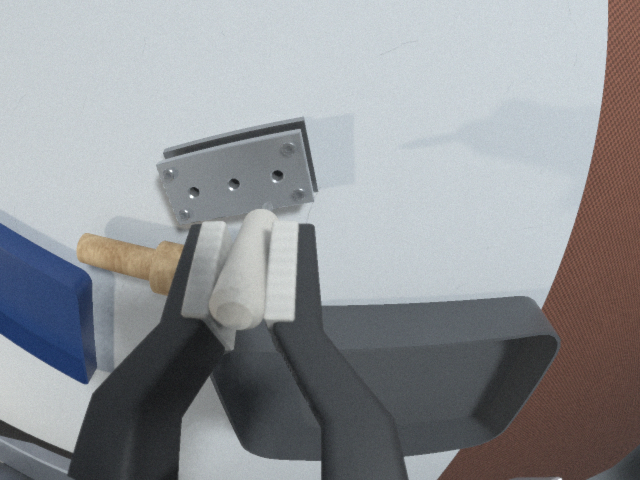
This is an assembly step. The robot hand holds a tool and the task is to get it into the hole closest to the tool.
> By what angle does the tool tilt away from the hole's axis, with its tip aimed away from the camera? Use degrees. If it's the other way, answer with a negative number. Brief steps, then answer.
If it were straight, the tool would be seen about 29° from end-on
It's seen about 22° from end-on
Its back end leans 29 - 22 = 7° closer to the camera, so its tip points farther from the camera
=> 7
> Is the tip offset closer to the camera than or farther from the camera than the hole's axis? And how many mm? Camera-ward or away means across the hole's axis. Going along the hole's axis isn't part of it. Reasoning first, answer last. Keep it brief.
Tip at (269, 201), hole at (277, 176)
Gap along the axis ≈ 21.0 mm
Pushed straight in, it lands at (276, 178)
Its miss has a component of 2.5 px farther from the camera
Scale that way ≈ 2.21 px/mm
Offset = 2.5 / 2.21 = 1.1 mm
=> Farther, 1.1 mm
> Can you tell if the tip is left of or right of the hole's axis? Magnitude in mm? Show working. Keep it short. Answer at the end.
Tip at (269, 201), hole at (277, 176)
Gap along the axis ≈ 21.0 mm
Pushed straight in, it lands at (276, 178)
Its miss has a component of 0.3 px left
Scale that way ≈ 2.42 px/mm
Offset = 0.3 / 2.42 = 0.1 mm
=> Left, 0.1 mm
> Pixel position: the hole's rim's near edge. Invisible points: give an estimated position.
(278, 170)
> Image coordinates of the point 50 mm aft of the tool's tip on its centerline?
(244, 282)
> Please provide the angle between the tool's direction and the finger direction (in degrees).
27°
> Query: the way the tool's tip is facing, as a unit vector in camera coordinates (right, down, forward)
[-0.02, -0.46, 0.89]
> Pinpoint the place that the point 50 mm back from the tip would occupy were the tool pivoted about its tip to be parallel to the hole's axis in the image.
(243, 301)
